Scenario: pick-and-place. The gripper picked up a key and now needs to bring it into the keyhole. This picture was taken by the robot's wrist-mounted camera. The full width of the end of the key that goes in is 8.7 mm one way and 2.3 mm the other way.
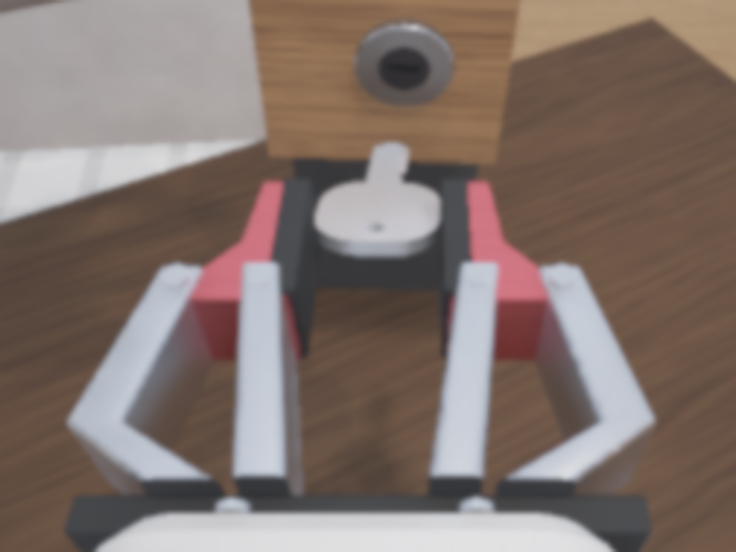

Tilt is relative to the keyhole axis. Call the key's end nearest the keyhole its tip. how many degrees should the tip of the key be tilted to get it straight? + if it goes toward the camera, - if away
+18°

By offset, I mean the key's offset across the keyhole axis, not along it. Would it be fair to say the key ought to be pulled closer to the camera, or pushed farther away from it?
pulled

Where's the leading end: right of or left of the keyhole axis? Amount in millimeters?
2.4 mm left

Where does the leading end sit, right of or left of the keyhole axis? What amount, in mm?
2.4 mm left
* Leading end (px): (392, 147)
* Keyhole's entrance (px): (404, 69)
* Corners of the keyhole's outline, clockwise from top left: (387, 64), (421, 65), (420, 74), (387, 72)
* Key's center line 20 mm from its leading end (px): (385, 181)
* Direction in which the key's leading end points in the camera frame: [0.05, -0.47, 0.88]
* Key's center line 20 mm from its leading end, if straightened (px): (390, 203)
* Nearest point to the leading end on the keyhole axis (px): (402, 134)
